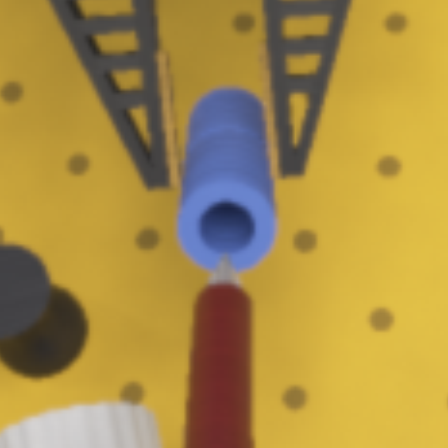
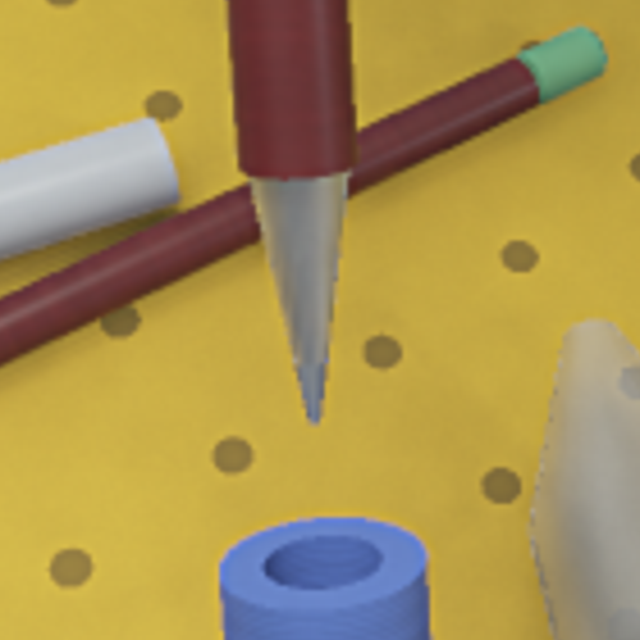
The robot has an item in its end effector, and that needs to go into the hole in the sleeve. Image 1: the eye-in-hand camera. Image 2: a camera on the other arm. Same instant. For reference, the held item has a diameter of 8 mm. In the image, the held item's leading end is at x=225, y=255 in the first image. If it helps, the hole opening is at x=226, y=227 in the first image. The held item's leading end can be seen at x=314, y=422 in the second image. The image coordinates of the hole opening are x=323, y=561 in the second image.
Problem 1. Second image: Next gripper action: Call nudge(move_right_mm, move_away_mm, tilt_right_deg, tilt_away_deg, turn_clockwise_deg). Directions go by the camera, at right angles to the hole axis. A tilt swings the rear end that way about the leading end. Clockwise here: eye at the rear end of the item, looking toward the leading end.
nudge(0.0, 0.0, 0, 0, 0)
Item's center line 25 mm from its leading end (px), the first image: x=222, y=329
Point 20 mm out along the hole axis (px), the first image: x=224, y=281
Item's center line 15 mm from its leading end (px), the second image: x=301, y=217
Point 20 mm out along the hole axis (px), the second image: x=306, y=297
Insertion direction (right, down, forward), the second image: [0.03, 0.96, 0.28]
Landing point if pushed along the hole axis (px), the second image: x=323, y=561
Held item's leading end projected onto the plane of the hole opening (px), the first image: x=226, y=227
